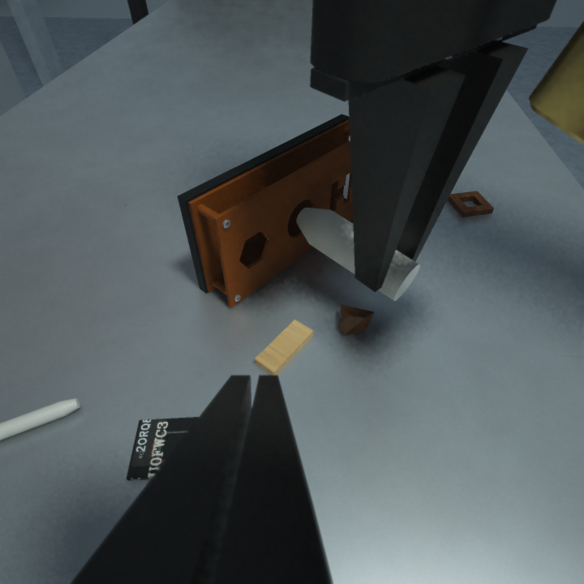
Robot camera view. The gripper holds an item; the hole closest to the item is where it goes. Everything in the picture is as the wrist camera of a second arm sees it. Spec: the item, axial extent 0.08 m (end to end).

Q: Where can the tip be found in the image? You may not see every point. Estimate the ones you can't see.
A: (302, 216)

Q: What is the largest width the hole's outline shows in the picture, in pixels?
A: 41

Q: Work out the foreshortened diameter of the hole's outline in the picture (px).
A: 22

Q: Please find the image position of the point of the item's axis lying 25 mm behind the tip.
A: (332, 235)

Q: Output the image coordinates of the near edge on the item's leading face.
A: (298, 214)

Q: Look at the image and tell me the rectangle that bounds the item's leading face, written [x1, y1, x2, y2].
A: [296, 207, 308, 224]

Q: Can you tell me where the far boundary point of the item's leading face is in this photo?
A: (306, 218)

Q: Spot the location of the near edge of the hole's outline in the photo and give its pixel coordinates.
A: (291, 214)

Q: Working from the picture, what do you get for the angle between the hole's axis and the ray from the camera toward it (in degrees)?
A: 58

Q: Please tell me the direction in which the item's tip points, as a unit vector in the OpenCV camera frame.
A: [-0.75, -0.55, 0.37]

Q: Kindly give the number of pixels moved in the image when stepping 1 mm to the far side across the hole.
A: 0.8

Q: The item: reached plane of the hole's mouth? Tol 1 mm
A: yes

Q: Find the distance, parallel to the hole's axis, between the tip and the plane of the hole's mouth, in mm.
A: 0.9 mm

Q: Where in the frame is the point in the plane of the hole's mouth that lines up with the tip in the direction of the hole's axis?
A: (301, 215)

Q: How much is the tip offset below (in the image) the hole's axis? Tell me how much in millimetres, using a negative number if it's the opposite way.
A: -2.1

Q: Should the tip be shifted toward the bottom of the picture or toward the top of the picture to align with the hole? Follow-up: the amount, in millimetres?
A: 2.1 mm down

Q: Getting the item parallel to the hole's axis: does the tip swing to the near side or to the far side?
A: far side

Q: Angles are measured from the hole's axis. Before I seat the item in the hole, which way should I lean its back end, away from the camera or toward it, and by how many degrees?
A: Toward the camera, by 5 degrees.

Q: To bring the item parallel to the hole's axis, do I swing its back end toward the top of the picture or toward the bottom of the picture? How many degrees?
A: 4° up
